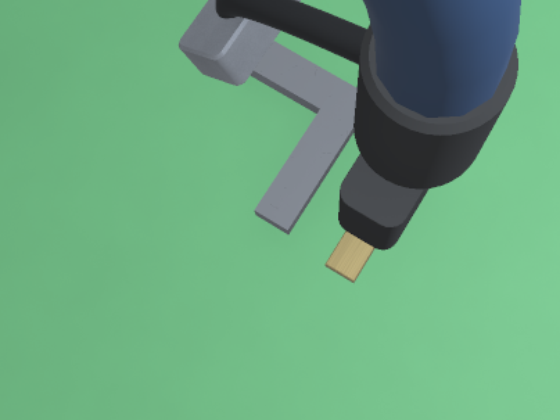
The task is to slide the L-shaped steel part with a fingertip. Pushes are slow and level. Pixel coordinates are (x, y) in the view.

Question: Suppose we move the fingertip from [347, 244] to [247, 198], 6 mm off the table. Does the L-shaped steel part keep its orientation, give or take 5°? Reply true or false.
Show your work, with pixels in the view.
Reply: In the view, it goes mostly left.
The center of mass is at [301, 120].
The push's line passes below the center of mass.
Pushing left, below the center of mass, turns it clockwise.
Answer: false
